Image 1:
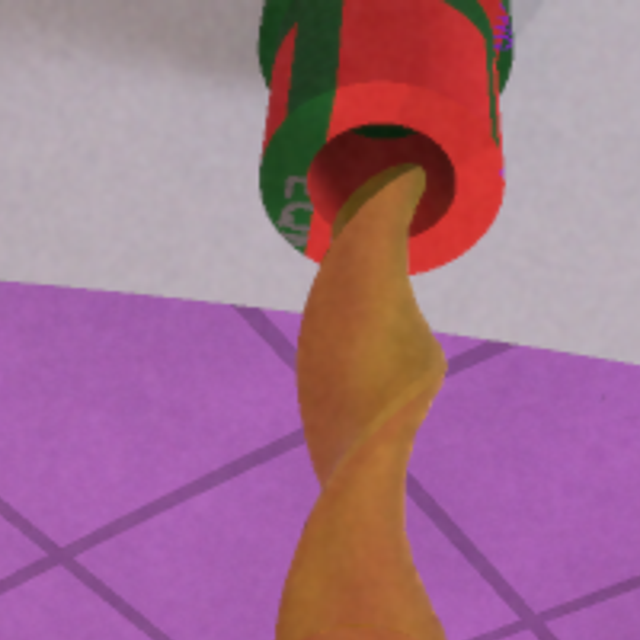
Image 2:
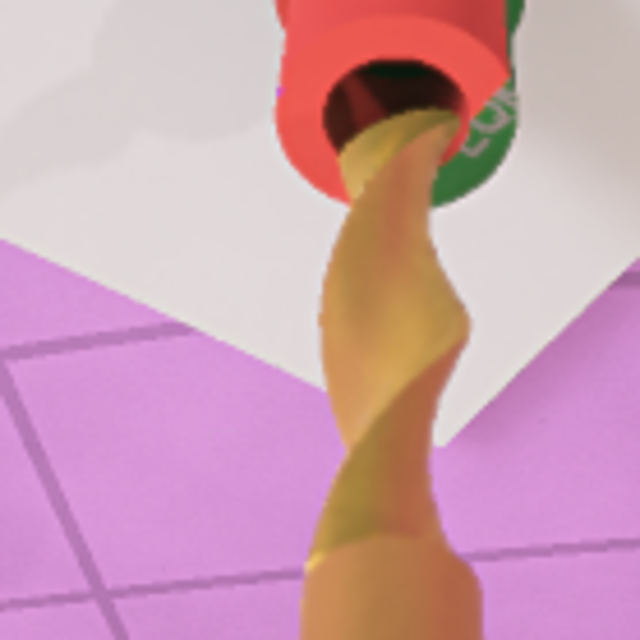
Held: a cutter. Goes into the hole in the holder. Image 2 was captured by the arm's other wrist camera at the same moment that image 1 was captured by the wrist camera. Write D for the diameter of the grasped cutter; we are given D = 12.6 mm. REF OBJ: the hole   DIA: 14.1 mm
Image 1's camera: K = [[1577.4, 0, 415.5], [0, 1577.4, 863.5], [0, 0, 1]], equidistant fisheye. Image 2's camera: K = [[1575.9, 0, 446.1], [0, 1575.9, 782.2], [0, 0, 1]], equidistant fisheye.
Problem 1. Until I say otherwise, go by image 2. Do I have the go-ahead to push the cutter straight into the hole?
Yes. It's lined up and straight, so guide it straight in.
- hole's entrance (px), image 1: x=381, y=184
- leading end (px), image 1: x=377, y=208
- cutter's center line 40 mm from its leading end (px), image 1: x=366, y=517
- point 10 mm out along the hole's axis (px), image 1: x=380, y=246
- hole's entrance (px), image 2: x=396, y=118
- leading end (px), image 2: x=399, y=142
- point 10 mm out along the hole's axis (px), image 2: x=394, y=177
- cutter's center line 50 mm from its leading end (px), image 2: x=392, y=535
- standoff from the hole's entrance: 4 mm
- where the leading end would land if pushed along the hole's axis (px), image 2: x=399, y=119
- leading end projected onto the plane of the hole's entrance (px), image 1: x=378, y=184
